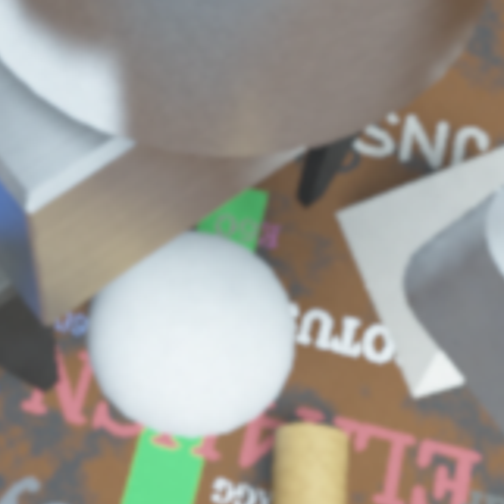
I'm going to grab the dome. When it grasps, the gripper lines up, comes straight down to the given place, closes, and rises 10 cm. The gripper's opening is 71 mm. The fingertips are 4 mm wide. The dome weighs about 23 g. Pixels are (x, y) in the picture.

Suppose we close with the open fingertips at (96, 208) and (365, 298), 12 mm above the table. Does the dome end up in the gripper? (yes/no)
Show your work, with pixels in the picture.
Way in: clear.
The fingers overlap it by 8 mm from their tips.
They meet a corner or a slope.
That's too steep for friction to hold.
Answer: no
